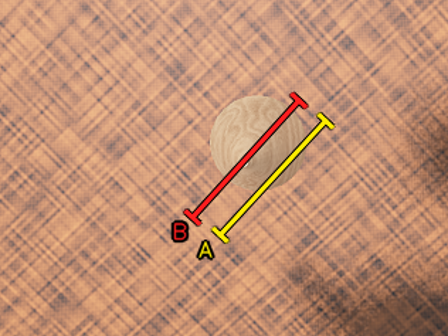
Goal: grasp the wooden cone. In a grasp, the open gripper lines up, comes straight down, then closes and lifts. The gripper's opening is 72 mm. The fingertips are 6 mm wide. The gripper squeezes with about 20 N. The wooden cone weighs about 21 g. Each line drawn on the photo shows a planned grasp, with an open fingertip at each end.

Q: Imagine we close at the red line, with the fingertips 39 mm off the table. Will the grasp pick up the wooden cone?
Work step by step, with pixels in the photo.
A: Open fingertips: (192, 217) and (298, 100)
Way in: clear.
The fingers overlap it by 11 mm from their tips.
Width at the pads: 13 mm
Once gripped, the pads press on it about 25° from head-on.
Weight: about 21 g
Center of mass: (254, 148), 0 mm horizontally from the middle of where it's gripped
The pads can hold that.
Answer: Yes
